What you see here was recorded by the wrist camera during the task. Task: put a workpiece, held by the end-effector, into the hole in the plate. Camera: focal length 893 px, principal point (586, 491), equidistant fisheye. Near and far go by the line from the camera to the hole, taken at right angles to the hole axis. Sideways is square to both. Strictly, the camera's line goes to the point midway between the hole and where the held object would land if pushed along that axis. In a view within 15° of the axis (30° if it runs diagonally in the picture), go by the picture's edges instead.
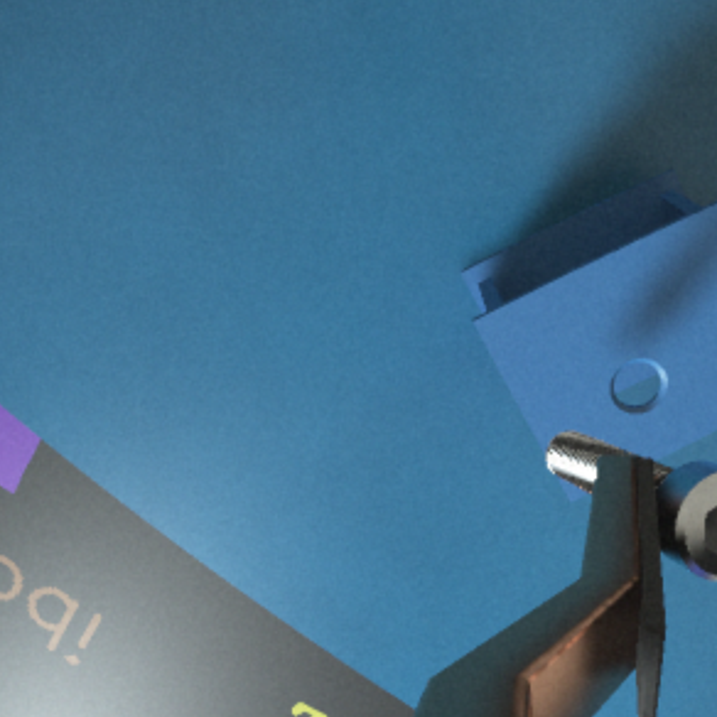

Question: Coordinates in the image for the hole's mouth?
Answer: (638, 386)
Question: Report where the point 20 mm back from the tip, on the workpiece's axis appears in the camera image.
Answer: (613, 475)
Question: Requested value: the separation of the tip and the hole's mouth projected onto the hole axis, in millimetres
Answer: 10.6 mm
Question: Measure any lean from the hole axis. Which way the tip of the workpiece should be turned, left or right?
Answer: It should be turned to the right.
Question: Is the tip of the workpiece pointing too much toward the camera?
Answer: No
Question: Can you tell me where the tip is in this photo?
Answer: (567, 454)
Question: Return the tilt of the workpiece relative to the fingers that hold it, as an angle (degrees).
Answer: 36.4 deg
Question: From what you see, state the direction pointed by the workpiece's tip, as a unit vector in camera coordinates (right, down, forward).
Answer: [-0.35, -0.19, 0.92]
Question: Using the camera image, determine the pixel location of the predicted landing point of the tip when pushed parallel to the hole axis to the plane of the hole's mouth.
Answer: (557, 427)
